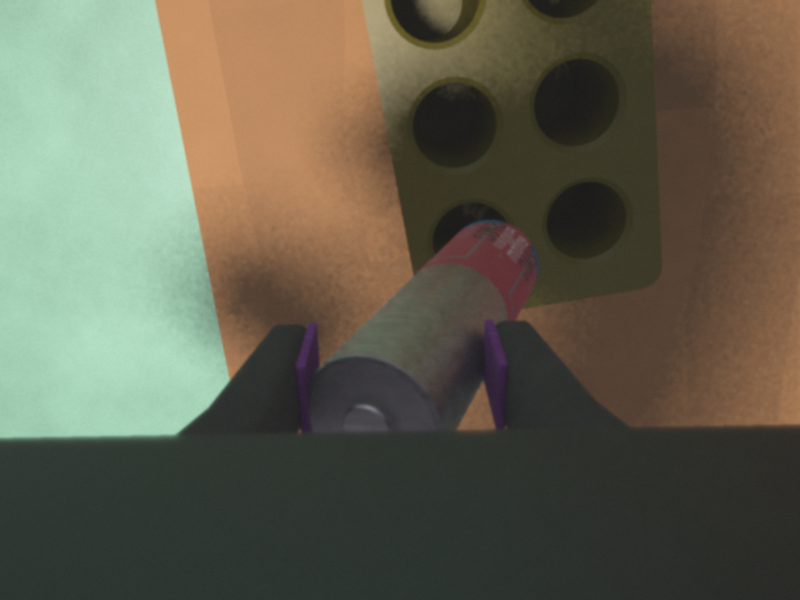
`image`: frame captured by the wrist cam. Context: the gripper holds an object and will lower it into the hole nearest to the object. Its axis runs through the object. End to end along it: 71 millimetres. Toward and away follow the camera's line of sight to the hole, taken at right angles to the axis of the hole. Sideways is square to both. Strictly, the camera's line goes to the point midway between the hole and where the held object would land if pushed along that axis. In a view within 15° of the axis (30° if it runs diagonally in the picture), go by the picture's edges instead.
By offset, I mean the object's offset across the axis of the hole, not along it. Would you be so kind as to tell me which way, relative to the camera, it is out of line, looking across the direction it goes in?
Toward the camera
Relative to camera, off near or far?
Near
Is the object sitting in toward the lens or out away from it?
in
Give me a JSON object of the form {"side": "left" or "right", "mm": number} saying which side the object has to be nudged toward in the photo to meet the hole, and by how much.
{"side": "left", "mm": 2.7}
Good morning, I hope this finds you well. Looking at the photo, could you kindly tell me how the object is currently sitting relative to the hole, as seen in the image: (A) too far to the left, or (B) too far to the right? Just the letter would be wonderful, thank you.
B
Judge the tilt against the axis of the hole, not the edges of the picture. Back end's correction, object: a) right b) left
a
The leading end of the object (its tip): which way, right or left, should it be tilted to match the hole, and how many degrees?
Left, 20°
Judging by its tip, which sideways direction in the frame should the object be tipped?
Left
